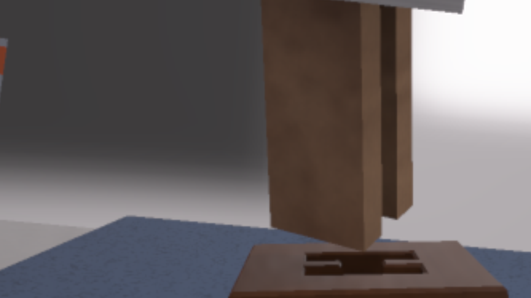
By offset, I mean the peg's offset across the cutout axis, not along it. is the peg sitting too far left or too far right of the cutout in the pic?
too far left
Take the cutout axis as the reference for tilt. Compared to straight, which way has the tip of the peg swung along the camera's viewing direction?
Away from the camera
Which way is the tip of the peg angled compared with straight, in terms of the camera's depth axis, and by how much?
Away from the camera, 19°
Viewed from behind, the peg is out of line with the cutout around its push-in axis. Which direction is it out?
Clockwise
